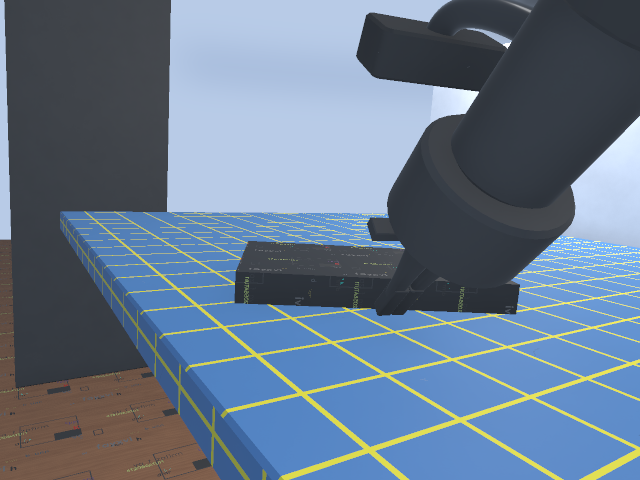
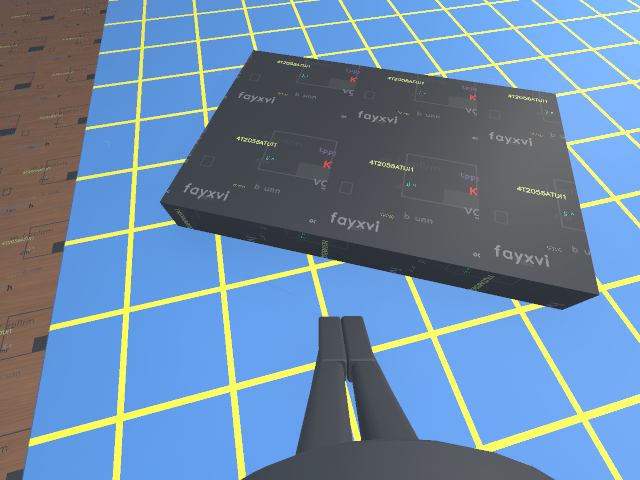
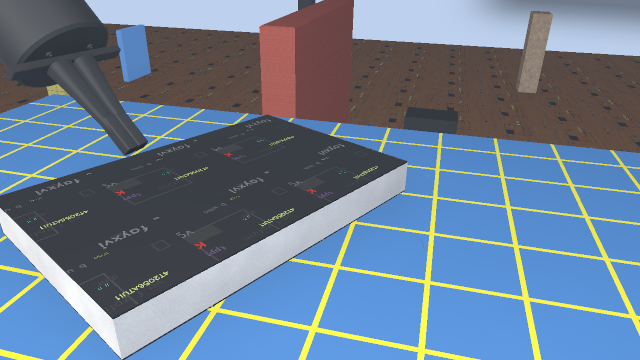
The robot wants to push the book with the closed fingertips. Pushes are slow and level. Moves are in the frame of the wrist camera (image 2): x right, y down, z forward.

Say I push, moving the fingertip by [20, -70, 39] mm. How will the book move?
It slides along with almost no turn.
